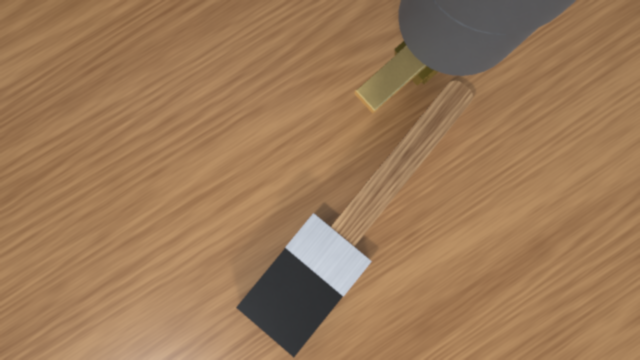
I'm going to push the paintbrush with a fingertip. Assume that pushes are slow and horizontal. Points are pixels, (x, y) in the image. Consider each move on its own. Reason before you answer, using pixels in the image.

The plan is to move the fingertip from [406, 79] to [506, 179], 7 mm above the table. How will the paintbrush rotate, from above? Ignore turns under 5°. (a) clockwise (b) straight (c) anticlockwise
Center of mass: [346, 230]
Looking along the push, its line passes 92 mm left of the center of mass.
Pushing on the left turns it clockwise.
Answer: a

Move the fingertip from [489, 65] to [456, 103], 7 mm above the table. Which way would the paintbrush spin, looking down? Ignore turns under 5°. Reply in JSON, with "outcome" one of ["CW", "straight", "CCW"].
Center of mass: [346, 230]
The line of the push goes through the center of mass.
That leaves almost no lever to turn it.
Answer: {"outcome": "straight"}

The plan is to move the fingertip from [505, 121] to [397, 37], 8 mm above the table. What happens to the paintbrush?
Center of mass: [346, 230]
Looking along the push, its line passes 114 mm right of the center of mass.
Pushing on the right turns it counterclockwise.
Answer: It slides, and turns counterclockwise by about 20° (seen from above).
